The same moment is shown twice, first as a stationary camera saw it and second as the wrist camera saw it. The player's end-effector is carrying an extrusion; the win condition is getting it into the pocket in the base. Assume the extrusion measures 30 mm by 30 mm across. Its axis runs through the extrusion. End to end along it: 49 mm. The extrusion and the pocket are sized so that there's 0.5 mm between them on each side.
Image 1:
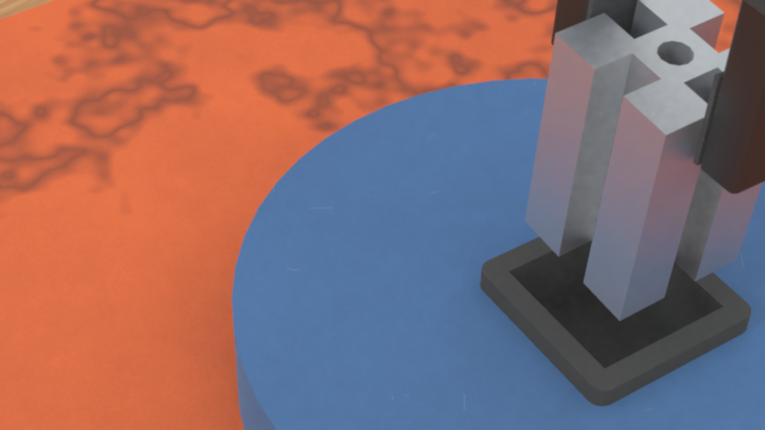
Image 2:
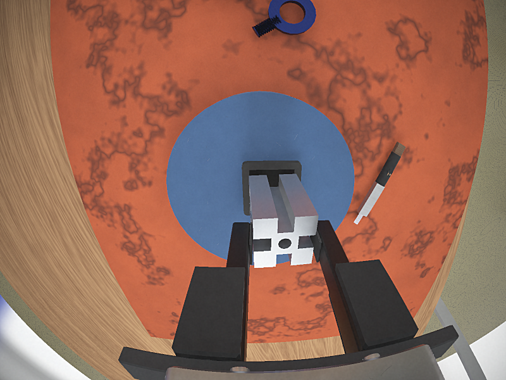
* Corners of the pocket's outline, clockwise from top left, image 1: (508, 271), (624, 216), (723, 306), (604, 368)
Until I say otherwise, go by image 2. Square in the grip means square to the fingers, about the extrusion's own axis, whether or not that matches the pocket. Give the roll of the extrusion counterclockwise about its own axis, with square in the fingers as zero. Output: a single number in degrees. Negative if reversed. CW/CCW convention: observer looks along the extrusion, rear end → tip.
0
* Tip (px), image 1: (630, 240)
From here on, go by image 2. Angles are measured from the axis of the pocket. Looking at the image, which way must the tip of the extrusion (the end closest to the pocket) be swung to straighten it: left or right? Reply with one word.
right
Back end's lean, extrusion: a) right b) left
a
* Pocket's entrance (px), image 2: (271, 190)
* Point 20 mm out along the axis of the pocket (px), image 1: (628, 217)
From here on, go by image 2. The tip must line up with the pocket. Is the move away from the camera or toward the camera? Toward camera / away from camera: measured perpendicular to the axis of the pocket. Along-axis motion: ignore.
Away
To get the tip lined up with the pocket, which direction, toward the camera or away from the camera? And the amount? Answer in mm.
Away, 2 mm
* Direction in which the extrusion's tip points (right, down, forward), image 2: [-0.05, -0.44, 0.89]
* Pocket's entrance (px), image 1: (615, 288)
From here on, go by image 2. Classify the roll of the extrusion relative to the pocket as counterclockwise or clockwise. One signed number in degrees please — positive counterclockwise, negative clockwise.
0
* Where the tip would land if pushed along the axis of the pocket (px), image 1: (621, 284)
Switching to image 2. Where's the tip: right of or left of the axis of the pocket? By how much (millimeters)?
0 mm
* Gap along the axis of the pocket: 13 mm
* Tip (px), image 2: (272, 196)
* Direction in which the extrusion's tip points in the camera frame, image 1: [-0.04, 0.68, 0.73]
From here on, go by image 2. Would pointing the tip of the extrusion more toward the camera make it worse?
Yes
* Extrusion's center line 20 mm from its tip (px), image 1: (647, 169)
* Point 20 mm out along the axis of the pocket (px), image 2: (273, 204)
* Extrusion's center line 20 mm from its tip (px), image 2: (276, 212)
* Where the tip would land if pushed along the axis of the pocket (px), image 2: (271, 187)
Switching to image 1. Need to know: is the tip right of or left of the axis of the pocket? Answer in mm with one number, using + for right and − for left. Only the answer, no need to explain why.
1
